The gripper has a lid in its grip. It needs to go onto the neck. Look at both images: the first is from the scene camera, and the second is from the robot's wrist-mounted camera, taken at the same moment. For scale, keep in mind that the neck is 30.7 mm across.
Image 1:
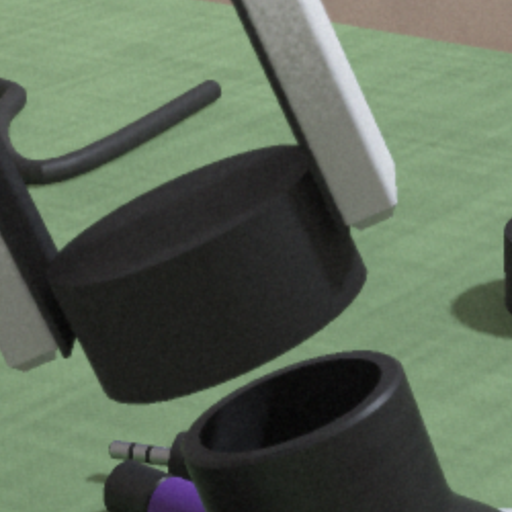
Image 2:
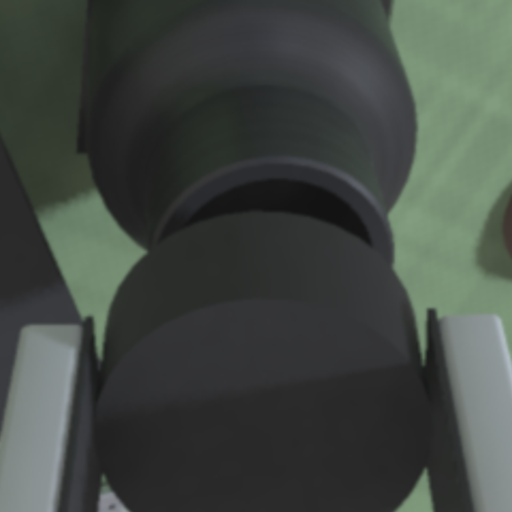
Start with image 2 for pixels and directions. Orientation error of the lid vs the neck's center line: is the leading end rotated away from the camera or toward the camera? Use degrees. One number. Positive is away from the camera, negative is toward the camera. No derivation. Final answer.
0
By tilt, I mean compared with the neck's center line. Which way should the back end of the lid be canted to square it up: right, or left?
It should be canted right.
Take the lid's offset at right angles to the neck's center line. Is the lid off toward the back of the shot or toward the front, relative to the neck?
Toward the back
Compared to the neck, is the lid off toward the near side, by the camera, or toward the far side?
Toward the far side, 1.8 mm.
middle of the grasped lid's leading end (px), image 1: (236, 329)
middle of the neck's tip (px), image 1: (290, 404)
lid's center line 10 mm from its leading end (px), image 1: (203, 261)
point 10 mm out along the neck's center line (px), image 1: (262, 336)
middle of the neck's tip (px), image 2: (272, 265)
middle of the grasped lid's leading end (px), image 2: (260, 341)
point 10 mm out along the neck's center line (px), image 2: (280, 313)
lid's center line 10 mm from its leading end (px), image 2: (262, 396)
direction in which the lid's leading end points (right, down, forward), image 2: [-0.01, -0.48, 0.88]
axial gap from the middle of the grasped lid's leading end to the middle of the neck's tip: 12.6 mm
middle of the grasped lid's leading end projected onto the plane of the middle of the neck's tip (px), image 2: (252, 280)
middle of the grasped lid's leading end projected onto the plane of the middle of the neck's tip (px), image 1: (271, 416)
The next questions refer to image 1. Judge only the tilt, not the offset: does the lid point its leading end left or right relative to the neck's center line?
right
